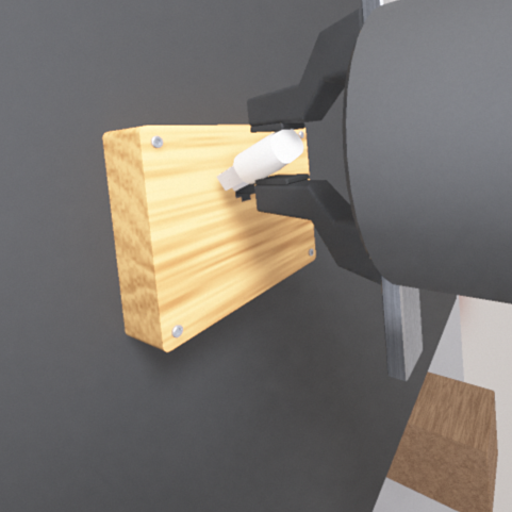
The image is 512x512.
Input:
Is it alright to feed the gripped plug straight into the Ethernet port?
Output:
No. Swing the gripped plug's back end 17 degrees toward the bottom of the picture and 12 degrees to the far side, pivoting on its tip. Twist it 20 degrees clockwise, as seen from its back end. Move the gripped plug 4 mm toward the bottom of the picture and 12 mm to the far side. Then guide it straight in.
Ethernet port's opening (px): x=245, y=187
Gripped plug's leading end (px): x=230, y=177
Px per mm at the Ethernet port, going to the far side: 1.6
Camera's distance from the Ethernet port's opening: 15.4 cm
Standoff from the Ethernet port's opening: 4 mm
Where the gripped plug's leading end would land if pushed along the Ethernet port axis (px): x=223, y=177
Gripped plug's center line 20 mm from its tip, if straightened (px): x=269, y=176
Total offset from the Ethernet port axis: 13 mm
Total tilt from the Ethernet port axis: 20 degrees
